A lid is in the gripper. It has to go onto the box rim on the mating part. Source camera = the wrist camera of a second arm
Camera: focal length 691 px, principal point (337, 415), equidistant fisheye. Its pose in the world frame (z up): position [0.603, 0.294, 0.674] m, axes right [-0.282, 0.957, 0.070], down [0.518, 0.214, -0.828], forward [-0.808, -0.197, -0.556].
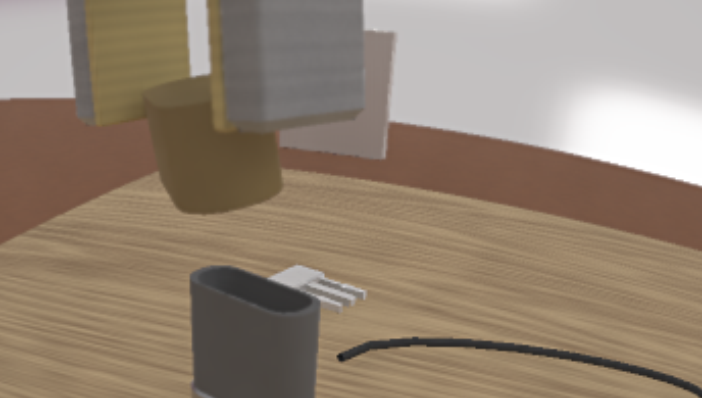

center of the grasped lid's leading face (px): (217, 182)
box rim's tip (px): (252, 288)
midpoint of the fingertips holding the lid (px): (202, 119)
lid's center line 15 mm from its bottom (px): (201, 97)
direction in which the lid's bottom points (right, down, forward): [0.11, 0.80, 0.59]
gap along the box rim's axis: 21.4 mm
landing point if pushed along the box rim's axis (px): (217, 297)
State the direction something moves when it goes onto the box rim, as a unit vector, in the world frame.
[0.00, 0.00, -1.00]
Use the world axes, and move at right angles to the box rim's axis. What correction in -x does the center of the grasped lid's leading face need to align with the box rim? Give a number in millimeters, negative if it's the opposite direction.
+6.2
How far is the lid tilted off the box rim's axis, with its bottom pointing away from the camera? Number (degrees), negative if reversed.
+1
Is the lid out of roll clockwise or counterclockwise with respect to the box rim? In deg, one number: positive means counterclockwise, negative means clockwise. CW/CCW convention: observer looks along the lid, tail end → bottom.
-32
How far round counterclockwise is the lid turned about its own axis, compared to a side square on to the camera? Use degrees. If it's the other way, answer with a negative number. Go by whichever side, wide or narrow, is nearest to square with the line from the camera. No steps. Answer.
+9
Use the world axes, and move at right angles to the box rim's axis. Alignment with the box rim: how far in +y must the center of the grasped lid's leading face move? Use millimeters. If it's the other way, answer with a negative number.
+4.3
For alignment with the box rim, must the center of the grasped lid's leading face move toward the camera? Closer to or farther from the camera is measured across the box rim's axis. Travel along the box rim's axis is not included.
no
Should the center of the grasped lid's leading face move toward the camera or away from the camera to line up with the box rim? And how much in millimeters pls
away, 3.9 mm
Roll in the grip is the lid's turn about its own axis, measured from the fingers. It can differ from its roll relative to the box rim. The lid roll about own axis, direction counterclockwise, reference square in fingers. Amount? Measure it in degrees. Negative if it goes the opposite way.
-25
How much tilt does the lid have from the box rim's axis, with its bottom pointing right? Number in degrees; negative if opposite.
+11
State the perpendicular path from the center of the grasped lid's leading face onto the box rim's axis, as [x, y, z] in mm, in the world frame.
[-6.2, 4.3, 0.0]
